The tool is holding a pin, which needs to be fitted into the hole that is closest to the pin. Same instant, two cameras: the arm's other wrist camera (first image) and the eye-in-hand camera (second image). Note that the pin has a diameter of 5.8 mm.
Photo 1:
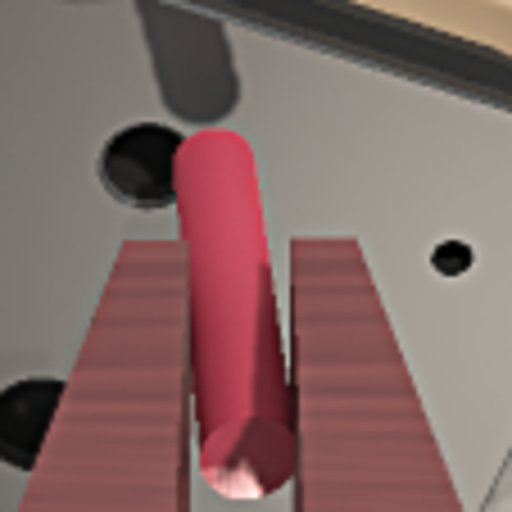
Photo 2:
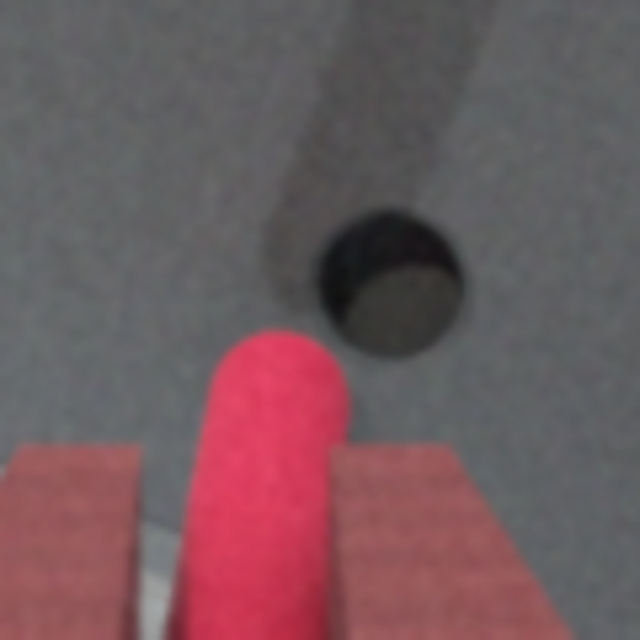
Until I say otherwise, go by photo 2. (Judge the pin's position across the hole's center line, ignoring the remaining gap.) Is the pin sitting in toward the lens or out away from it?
out
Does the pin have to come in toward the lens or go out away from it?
in
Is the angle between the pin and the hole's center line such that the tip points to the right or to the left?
right
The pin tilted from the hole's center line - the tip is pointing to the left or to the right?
right
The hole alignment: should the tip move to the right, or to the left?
right
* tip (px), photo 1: (214, 163)
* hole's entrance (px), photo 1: (147, 166)
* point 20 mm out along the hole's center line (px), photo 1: (142, 323)
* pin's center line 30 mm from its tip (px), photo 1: (245, 422)
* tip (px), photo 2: (279, 401)
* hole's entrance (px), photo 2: (391, 291)
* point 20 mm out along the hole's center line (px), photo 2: (414, 496)
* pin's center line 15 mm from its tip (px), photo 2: (257, 572)
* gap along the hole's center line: 4.8 mm
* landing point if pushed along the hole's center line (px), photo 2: (280, 357)
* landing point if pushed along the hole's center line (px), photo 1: (213, 130)
